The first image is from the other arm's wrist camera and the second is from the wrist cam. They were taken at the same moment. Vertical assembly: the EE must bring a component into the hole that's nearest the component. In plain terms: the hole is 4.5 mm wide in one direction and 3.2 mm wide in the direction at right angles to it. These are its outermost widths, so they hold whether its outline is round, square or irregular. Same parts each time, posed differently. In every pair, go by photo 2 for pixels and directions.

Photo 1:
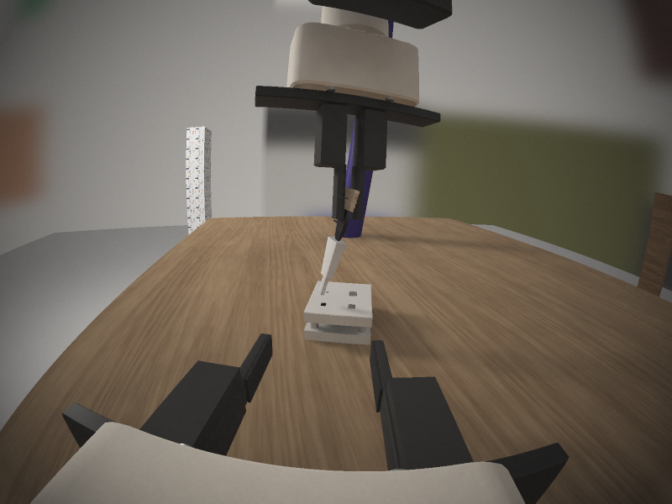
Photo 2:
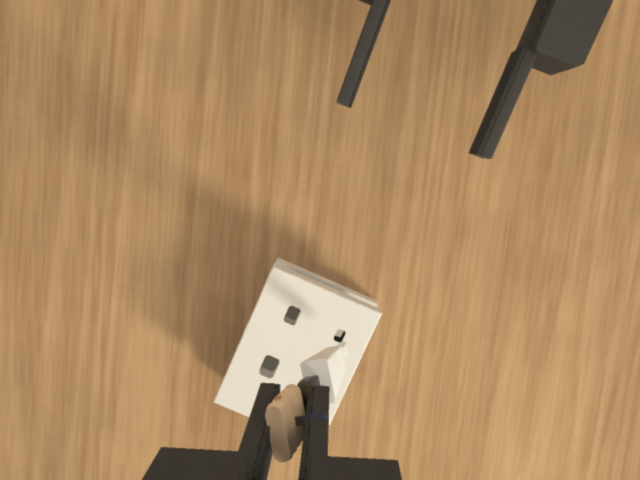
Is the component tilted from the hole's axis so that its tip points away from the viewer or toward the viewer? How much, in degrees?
away, 7 degrees

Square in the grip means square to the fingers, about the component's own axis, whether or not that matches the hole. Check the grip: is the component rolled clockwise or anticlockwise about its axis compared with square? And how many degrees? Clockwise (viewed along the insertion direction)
anticlockwise, 14 degrees
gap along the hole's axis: 6.7 mm

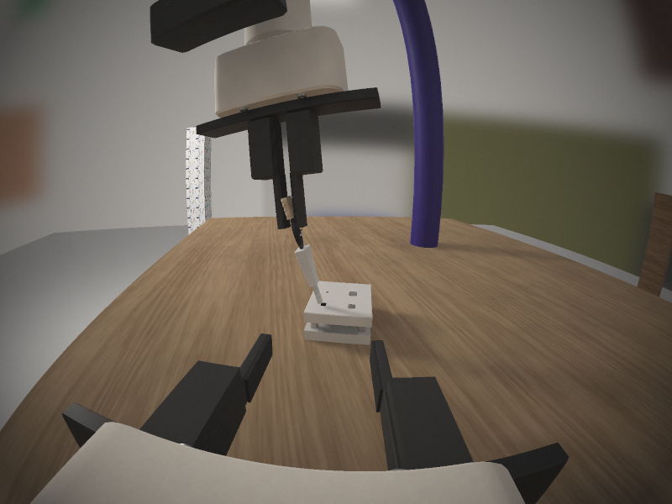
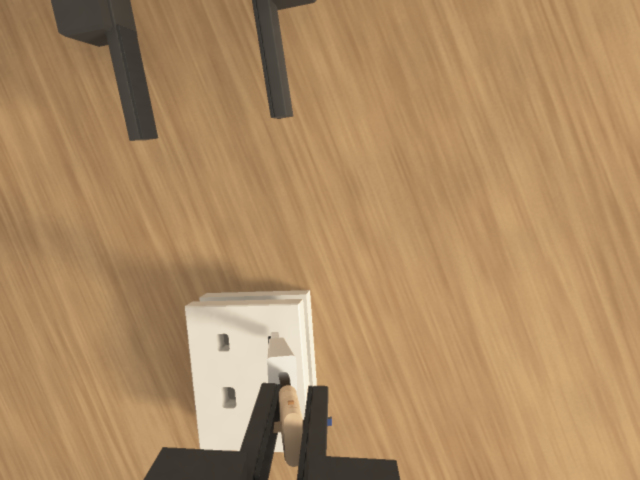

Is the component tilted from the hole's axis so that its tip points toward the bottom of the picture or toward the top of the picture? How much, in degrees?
down, 3 degrees

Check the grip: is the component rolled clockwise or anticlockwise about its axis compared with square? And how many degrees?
anticlockwise, 4 degrees
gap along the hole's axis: 2.4 mm
